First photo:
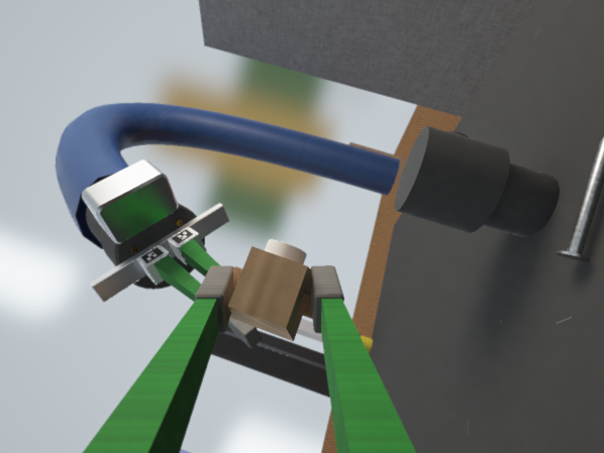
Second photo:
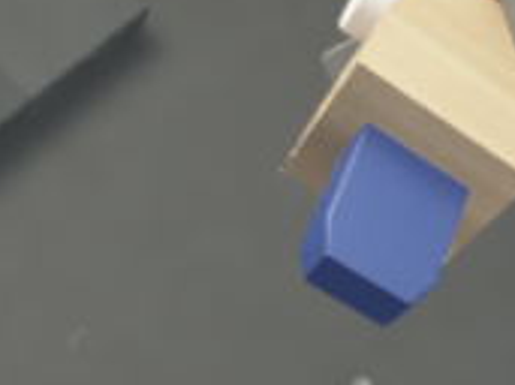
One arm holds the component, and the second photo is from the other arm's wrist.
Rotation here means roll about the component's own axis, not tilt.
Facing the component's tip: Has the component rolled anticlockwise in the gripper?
yes

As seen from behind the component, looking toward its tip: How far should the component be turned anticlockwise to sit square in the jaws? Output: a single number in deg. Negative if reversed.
20

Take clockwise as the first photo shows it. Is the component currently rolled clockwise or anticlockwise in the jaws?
clockwise
